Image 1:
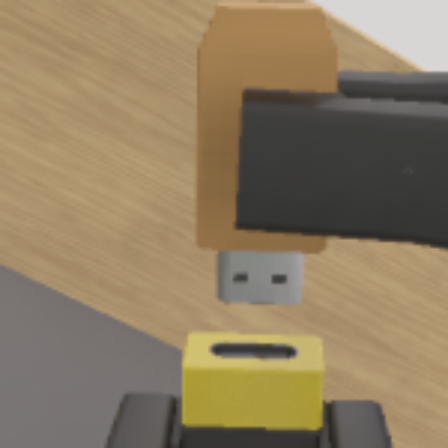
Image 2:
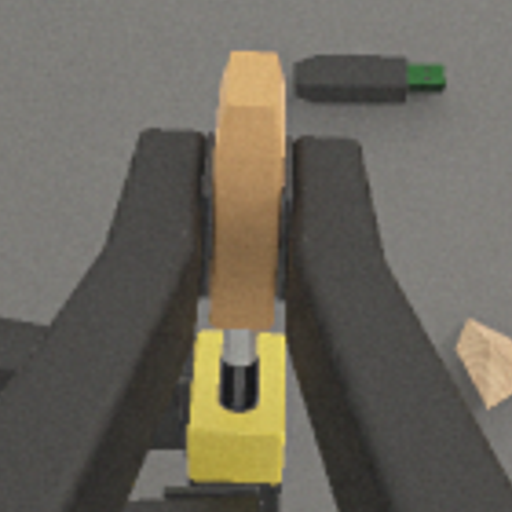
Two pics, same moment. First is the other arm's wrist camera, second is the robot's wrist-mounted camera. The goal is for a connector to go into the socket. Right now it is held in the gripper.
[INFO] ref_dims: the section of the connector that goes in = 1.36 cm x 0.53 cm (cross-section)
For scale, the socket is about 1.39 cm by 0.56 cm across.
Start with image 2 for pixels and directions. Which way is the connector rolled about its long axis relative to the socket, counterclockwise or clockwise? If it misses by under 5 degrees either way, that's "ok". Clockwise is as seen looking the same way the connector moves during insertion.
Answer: ok
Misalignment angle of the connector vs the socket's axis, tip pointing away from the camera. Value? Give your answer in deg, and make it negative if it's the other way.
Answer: 0
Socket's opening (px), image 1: (253, 350)
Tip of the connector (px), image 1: (259, 298)
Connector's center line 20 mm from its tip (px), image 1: (263, 176)
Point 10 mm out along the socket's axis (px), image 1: (255, 293)
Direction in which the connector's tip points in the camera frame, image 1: [-0.03, 0.91, 0.42]
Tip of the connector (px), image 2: (240, 335)
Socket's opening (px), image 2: (239, 379)
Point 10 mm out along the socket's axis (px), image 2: (241, 329)
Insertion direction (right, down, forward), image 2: [-0.04, 0.85, 0.52]
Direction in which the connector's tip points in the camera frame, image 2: [-0.04, 0.85, 0.52]
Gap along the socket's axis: 9 mm
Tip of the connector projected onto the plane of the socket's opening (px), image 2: (238, 381)
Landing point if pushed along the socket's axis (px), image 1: (257, 351)
